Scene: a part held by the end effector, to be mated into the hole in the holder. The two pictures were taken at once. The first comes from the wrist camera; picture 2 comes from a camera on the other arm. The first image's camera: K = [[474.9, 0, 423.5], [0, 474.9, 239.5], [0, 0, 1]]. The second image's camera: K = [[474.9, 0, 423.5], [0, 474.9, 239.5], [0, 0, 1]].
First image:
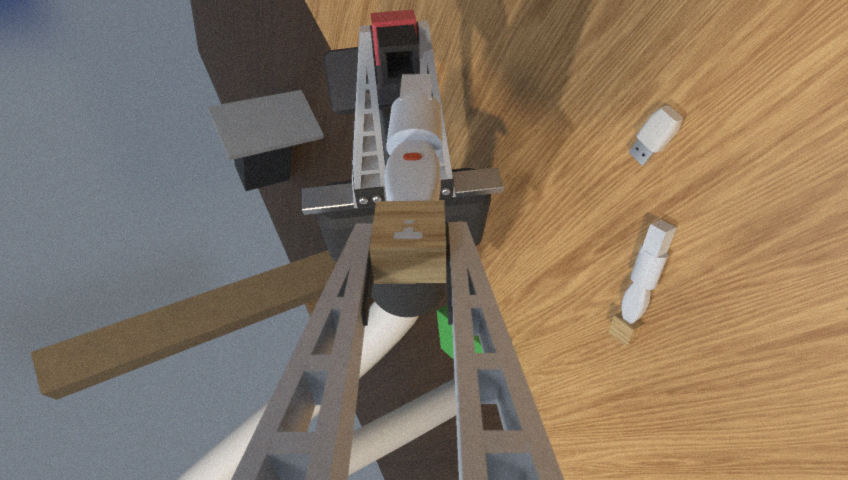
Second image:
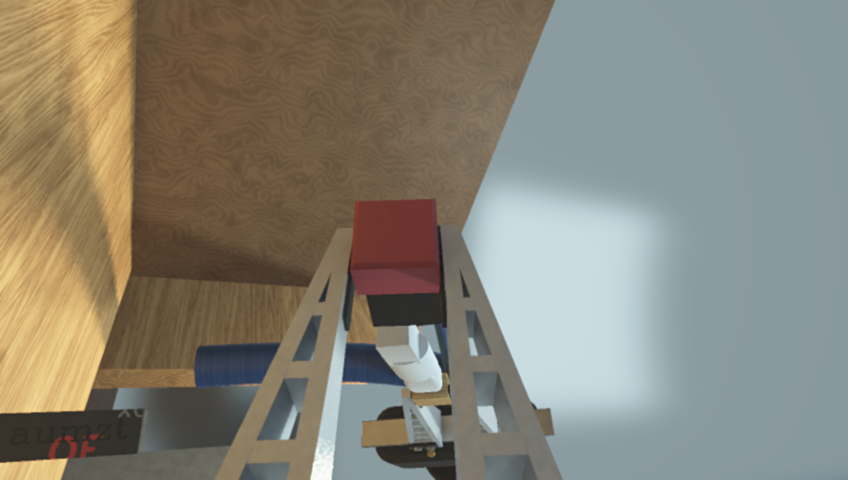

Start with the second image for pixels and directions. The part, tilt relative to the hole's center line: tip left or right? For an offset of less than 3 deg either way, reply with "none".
Left
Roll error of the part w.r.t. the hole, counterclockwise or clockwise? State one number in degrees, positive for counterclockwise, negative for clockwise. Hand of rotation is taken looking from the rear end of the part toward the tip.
-0.3
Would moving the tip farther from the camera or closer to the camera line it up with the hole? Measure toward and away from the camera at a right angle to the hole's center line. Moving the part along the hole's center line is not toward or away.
Closer
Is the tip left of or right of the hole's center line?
Left
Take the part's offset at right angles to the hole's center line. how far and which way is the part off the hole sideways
4.0 mm left
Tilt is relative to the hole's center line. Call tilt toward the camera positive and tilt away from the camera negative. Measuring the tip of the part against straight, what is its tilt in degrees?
+4.5°
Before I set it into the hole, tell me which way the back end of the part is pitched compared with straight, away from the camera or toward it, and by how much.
Away from the camera by 4.5°
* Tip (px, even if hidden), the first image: (417, 87)
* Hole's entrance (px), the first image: (400, 64)
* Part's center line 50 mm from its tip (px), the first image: (413, 159)
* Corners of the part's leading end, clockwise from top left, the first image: (403, 74), (430, 74), (430, 100), (404, 100)
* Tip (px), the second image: (392, 330)
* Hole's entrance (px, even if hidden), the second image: (402, 299)
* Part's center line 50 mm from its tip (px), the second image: (419, 371)
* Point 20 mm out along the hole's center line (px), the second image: (406, 331)
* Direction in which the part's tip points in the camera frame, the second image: [-0.15, -0.48, -0.86]
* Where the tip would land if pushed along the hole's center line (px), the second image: (387, 299)
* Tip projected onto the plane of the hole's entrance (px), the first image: (410, 63)
